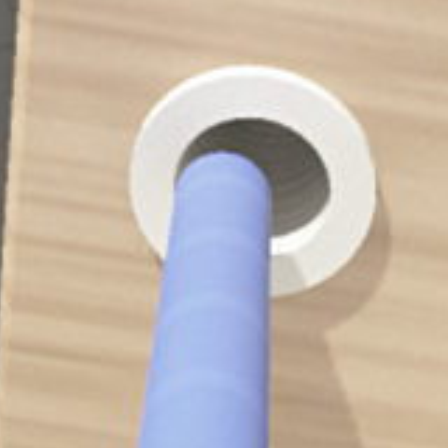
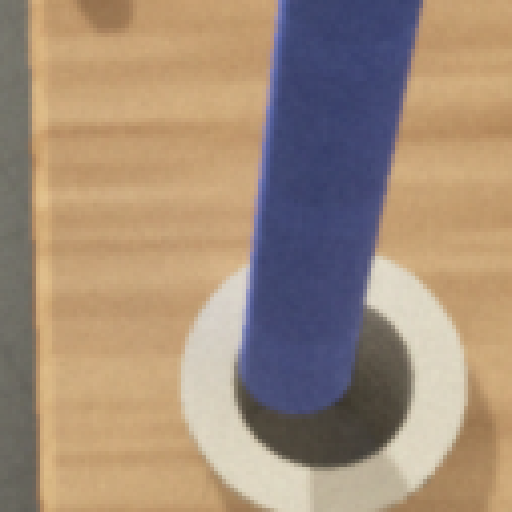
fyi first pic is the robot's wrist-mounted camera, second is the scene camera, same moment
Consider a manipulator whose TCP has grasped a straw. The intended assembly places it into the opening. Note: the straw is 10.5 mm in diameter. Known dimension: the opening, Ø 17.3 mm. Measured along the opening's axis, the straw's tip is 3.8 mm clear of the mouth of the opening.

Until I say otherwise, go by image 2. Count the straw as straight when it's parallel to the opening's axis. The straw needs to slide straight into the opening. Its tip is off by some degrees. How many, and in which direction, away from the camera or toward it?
13 degrees, toward the camera.
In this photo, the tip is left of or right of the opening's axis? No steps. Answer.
Left
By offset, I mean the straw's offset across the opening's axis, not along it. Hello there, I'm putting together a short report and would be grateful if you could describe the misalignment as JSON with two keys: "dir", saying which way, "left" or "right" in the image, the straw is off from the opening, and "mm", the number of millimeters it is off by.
{"dir": "left", "mm": 3}
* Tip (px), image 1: (222, 201)
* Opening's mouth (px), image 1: (252, 189)
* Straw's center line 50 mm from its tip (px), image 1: (210, 364)
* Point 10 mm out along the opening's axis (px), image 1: (244, 236)
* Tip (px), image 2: (295, 365)
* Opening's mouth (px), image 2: (324, 380)
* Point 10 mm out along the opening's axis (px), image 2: (332, 342)
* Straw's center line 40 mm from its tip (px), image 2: (339, 74)
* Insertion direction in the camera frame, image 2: [-0.01, 0.17, 0.99]
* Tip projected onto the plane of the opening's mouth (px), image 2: (292, 379)
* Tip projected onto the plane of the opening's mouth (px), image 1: (225, 184)
